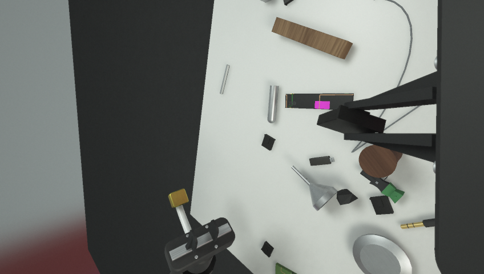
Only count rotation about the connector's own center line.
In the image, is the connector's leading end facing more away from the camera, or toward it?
away
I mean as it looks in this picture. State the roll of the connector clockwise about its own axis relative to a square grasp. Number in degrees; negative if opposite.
18
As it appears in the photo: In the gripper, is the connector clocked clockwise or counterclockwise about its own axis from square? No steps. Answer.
clockwise
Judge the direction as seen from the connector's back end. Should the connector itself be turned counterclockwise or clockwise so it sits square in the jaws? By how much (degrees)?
18° counterclockwise
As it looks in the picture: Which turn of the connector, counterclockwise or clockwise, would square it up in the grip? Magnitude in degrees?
18° counterclockwise
